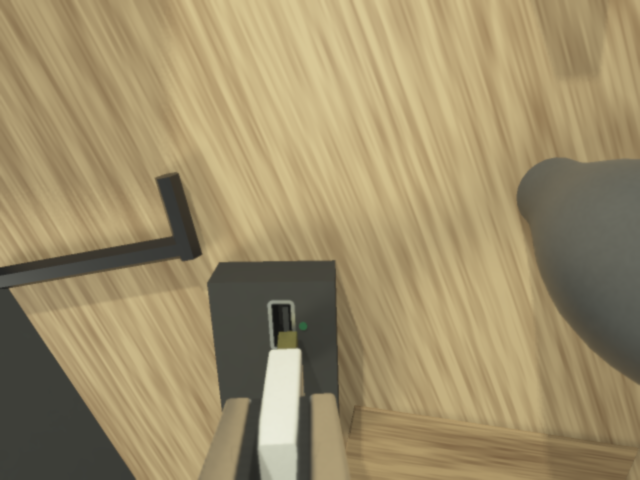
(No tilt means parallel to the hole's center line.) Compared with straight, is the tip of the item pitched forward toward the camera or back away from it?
The tip is pitched back away from the camera.

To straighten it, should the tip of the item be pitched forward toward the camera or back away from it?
The tip should be pitched forward toward the camera.

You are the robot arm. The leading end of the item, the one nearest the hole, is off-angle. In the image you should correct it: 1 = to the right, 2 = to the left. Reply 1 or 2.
1

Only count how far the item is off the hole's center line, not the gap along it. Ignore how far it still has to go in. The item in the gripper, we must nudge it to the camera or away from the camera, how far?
To the camera, 6.0 mm.

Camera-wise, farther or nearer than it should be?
Farther

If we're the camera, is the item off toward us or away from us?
away from us

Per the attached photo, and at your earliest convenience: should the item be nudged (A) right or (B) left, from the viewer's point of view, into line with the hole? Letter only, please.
B
